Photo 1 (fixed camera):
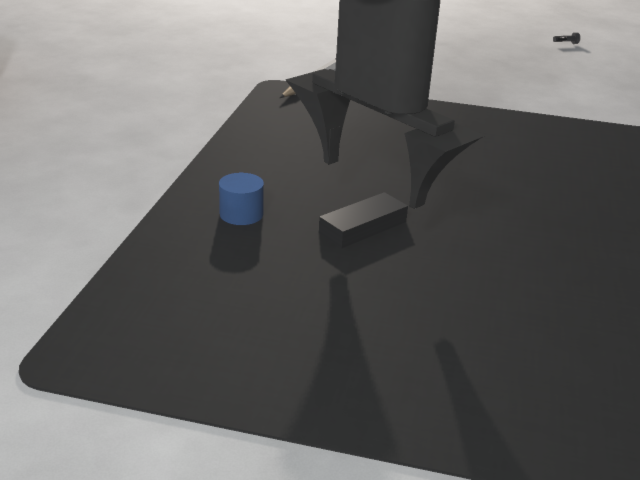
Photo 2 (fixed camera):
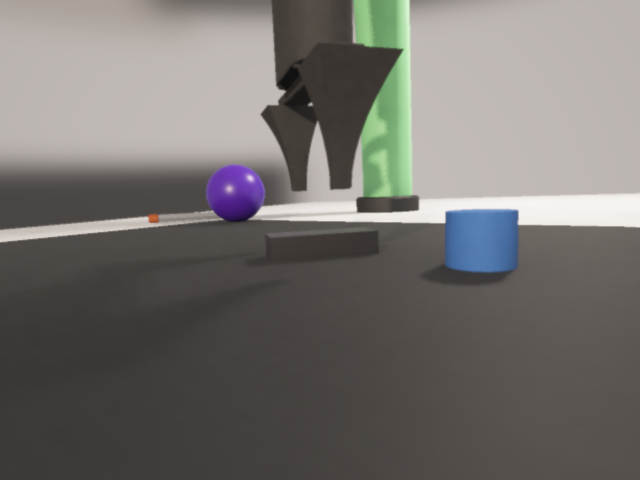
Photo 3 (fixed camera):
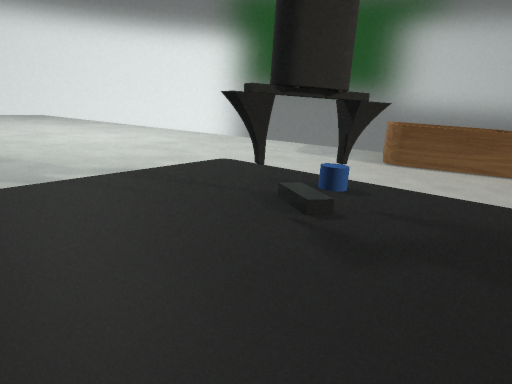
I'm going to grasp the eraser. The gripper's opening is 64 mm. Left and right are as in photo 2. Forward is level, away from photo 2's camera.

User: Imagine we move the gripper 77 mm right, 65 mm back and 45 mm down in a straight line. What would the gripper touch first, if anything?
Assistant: The eraser
